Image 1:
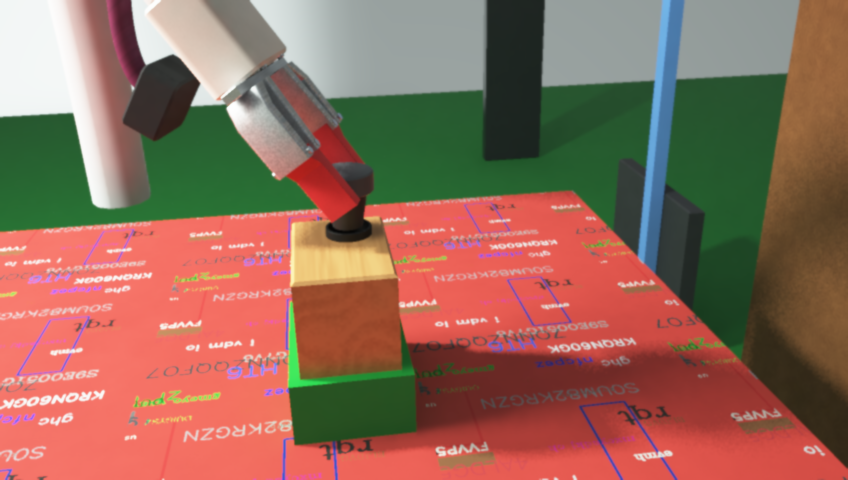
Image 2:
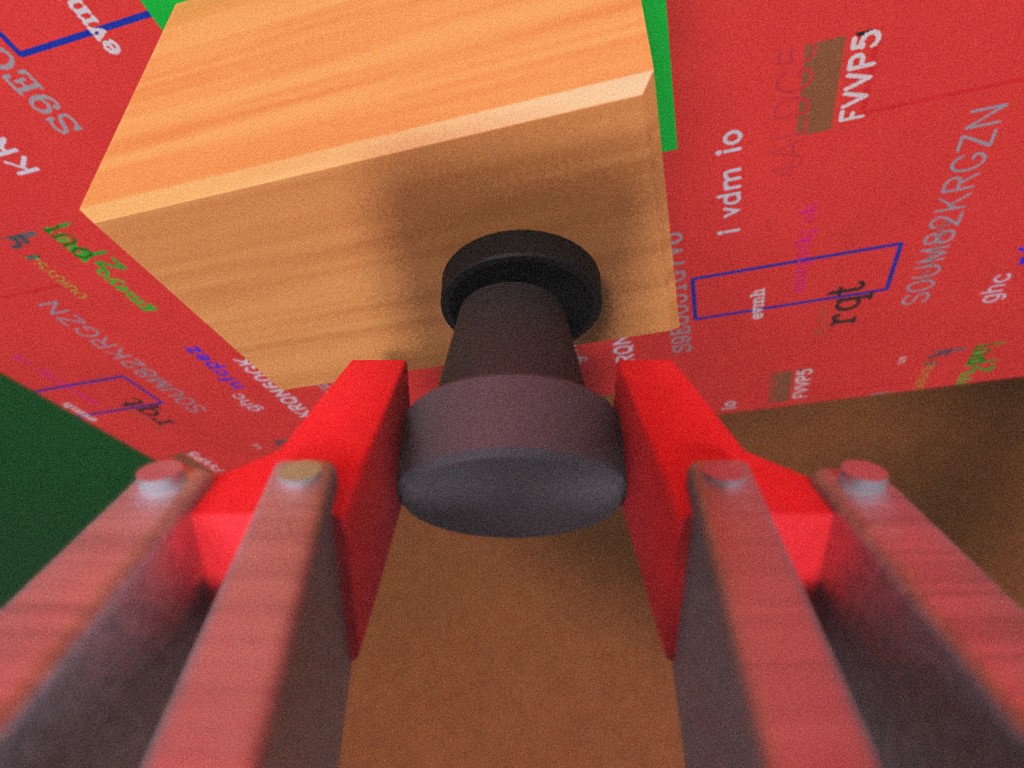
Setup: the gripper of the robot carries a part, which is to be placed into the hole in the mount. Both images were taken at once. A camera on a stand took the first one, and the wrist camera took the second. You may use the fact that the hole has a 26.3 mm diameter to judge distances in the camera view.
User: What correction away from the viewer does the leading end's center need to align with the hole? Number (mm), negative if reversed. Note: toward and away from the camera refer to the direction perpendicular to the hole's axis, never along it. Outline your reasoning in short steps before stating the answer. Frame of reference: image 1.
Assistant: Image 1: leading end at (348, 224), hole at (348, 225)
Image 2: leading end at (511, 315), hole at (521, 309)
Let g be the gap along the axis, d the offset away from image 1's camera, and s the offset to the right in image 1
s ≈ -0.3 mm
In image 1 it looks 0.6 mm out along the axis: 0.93 g + 0.37 d = 0.6
In image 2 it looks -1.7 mm across the axis (right is positive): 0.98 d + 0.21 s = -1.7
Solving: g = 1.3 mm, d = -1.7 mm
Final answer: +1.7

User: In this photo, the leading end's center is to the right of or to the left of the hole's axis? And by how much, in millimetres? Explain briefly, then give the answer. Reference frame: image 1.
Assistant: Leading end at (348, 224), hole at (348, 225)
Gap along the axis ≈ 1.3 mm
Pushed straight in, it lands at (348, 226)
Its miss has a component of 0.4 px to the left
Scale that way ≈ 1.58 px/mm
Offset = 0.4 / 1.58 = 0.3 mm
Final answer: left, 0.3 mm
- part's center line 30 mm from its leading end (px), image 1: (345, 179)
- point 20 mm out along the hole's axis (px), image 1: (346, 195)
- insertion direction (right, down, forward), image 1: [0.02, 0.92, 0.39]
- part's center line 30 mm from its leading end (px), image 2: (511, 467)
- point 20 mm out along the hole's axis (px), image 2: (522, 404)
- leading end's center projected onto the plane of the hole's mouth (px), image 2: (511, 309)

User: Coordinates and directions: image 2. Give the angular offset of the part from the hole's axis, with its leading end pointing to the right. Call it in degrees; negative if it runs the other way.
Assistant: 0
